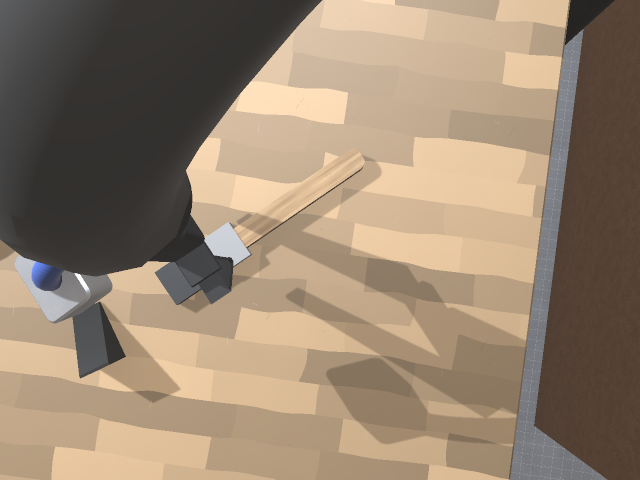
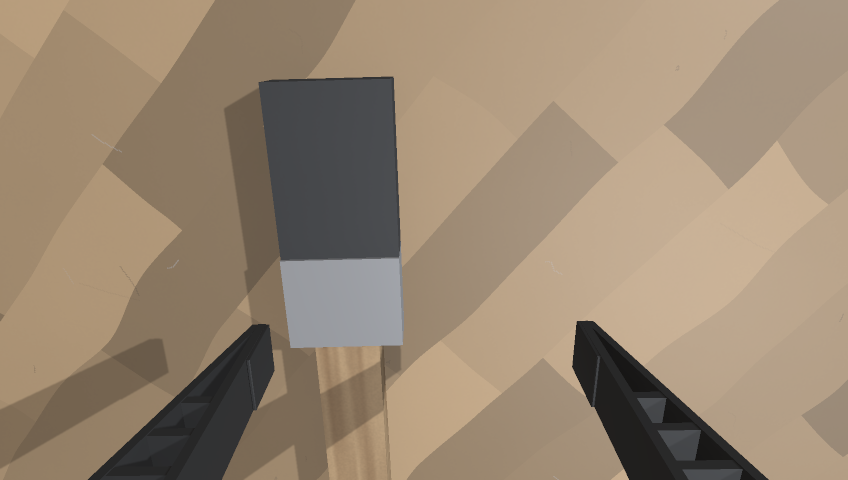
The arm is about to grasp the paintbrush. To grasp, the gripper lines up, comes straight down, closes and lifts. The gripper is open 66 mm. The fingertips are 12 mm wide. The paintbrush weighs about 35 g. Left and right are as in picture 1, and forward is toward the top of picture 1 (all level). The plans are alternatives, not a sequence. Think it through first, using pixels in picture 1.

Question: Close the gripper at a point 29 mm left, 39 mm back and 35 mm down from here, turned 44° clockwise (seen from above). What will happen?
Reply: Open fingertips: [164, 316] and [180, 235]
Their height above the table: 6 mm
Way in: clear.
The fingers overlap it by 6 mm from their tips.
They only catch its edge, so the first finger pushes it aside.
Answer: A finger catches its edge, and pushes it aside.

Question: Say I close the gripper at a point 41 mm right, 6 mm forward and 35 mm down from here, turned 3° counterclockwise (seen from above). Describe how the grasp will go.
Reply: Open fingertips: [235, 187] and [284, 252]
Their height above the table: 5 mm
Way in: clear.
The fingers overlap it by 7 mm from their tips.
Width at the pads: 18 mm
Once gripped, the pads press on it head-on.
Weight: about 35 g
Center of mass: [251, 230], 11 mm horizontally from the middle of where it's gripped
The pads can hold that.
Answer: It's held firmly, and lifts cleanly.
